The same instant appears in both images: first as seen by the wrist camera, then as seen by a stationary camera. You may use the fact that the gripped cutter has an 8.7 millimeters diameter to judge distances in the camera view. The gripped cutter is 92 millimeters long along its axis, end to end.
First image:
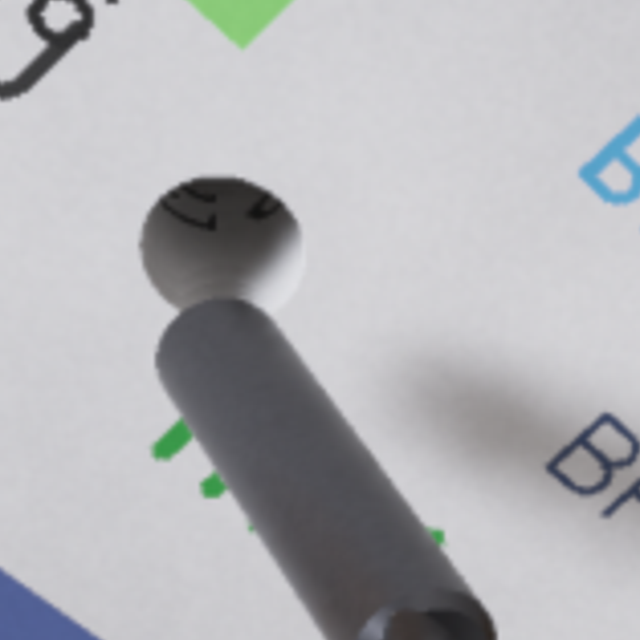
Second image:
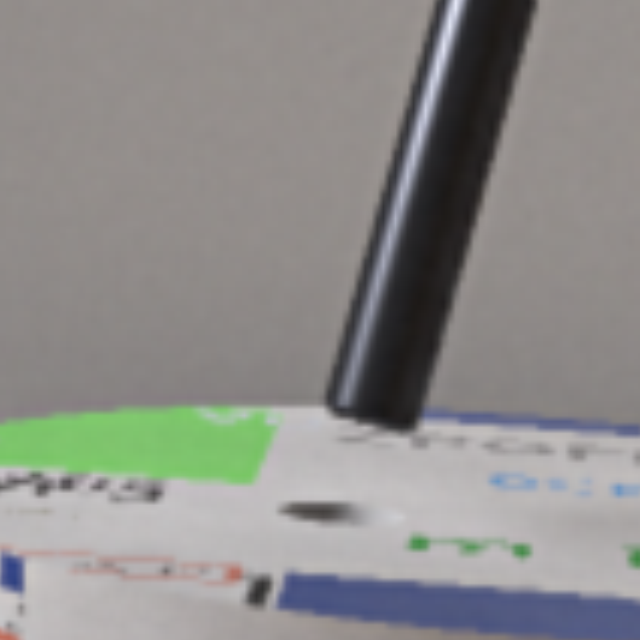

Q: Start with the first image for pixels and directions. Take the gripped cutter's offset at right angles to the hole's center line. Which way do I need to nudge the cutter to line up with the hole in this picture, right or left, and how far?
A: Right, 1 mm
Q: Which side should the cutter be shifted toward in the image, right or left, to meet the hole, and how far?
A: Right, 1 mm
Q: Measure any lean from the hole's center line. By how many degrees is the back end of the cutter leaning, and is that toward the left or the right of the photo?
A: 15°, toward the right.
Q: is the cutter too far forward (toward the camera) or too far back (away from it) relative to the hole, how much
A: too far back, 3 mm
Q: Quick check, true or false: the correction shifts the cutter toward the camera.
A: True
